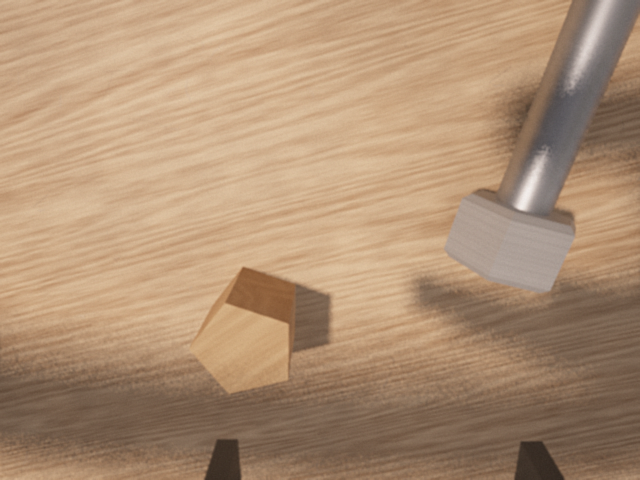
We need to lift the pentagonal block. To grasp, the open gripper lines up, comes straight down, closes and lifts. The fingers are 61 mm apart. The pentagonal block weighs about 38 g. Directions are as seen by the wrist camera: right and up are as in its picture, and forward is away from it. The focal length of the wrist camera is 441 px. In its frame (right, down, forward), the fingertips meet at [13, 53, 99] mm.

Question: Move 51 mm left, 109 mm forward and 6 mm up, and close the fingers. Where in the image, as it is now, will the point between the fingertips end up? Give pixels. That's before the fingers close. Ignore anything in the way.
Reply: [238, 338]

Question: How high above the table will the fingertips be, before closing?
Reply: 34 mm

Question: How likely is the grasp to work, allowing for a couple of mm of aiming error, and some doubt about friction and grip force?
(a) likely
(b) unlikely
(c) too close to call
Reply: a
